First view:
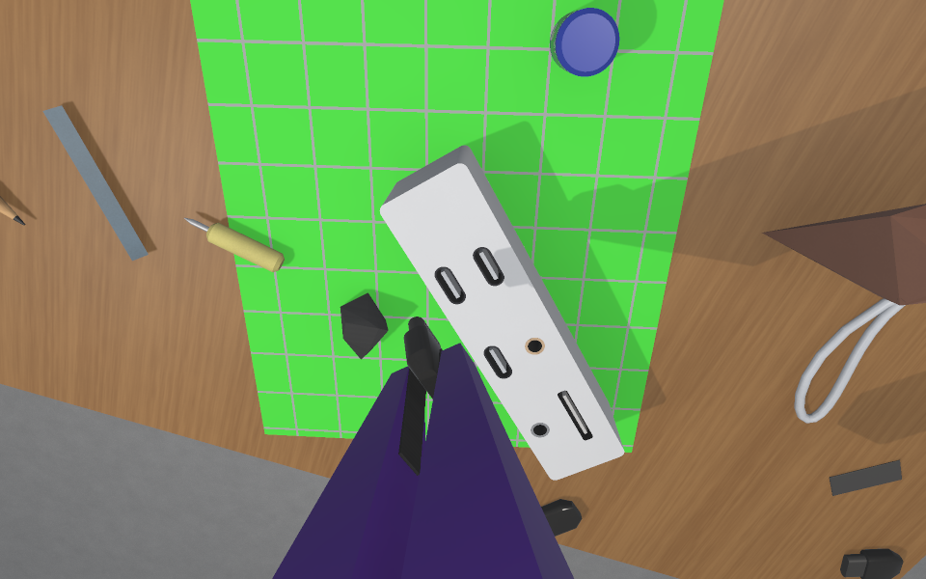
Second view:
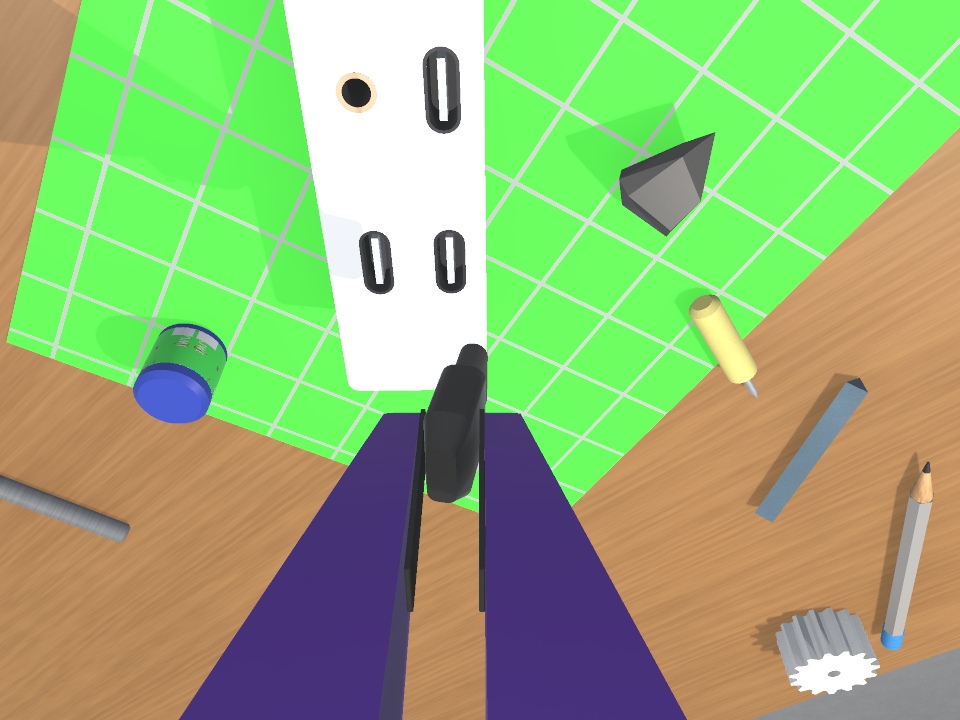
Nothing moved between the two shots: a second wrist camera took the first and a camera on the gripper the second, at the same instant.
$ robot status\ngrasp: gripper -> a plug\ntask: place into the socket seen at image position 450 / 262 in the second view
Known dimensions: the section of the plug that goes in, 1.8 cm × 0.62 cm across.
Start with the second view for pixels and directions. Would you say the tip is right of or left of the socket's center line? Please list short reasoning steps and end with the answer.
Tip at x=474, y=376, socket at x=450, y=262
Gap along the axis ≈ 42.6 mm
Pushed straight in, it lands at x=474, y=270
Its miss has a component of 24.8 px right
Scale that way ≈ 3.74 px/mm
Offset = 24.8 / 3.74 = 6.6 mm
So: right
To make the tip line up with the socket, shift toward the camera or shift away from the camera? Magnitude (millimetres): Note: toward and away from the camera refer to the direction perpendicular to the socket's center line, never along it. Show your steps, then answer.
The second view: tip at x=474, y=376, socket at x=450, y=262
The first view: tip at x=424, y=335, socket at x=450, y=285
Let g be the gap along the axis, d the offset away from the second view's camera, and s the offset to the right in the second view
s ≈ 6.6 mm
In the second view it looks 25.1 mm out along the axis: 0.55 g + 0.84 d - 0.02 s = 25.1
In the first view it looks 20.0 mm out along the axis: 0.43 g - 0.74 d + 0.52 s = 20.0
Solving: g = 42.4 mm, d = 2.3 mm
So: 2.3 mm toward
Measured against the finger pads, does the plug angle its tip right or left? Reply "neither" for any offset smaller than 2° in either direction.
right
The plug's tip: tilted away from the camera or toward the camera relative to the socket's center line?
away
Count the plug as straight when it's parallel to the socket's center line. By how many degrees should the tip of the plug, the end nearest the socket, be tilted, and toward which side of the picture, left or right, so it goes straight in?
11° to the left
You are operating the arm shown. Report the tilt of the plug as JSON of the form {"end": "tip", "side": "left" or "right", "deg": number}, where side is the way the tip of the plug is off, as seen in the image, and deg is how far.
{"end": "tip", "side": "right", "deg": 11}
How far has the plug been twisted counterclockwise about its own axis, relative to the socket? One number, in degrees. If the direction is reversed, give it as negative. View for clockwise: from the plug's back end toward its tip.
-1
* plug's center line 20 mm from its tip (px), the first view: x=430, y=363
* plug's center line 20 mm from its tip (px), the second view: x=455, y=432
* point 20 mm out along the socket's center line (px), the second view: x=447, y=307
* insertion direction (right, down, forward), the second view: [0.00, -0.65, 0.76]
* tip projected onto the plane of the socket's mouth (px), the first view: x=434, y=287
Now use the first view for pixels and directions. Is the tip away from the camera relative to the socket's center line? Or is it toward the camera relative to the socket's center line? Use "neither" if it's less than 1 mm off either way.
away
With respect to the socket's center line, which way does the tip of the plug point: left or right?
left
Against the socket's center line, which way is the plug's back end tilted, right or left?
right
